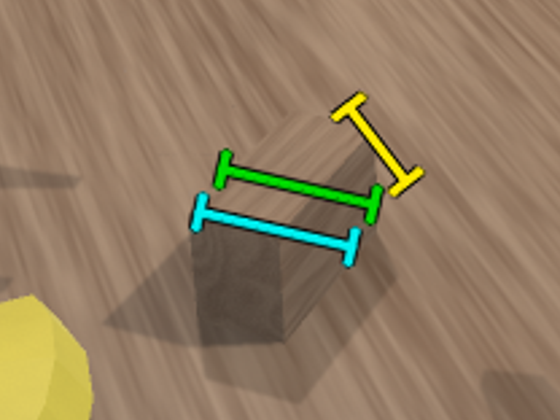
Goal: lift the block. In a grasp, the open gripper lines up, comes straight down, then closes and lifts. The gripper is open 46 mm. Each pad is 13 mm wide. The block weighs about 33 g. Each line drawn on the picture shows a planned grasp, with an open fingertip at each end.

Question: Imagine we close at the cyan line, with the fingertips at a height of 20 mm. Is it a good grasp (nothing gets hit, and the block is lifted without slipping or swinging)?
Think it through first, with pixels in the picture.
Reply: Open fingertips: (199, 212) and (351, 247)
Way in: clear.
The fingers overlap it by 14 mm from their tips.
Width at the pads: 26 mm
Once gripped, the pads press on it head-on.
Weight: about 33 g
Center of mass: (288, 222), 9 mm horizontally from the middle of where it's gripped
The pads can hold that.
Answer: Yes
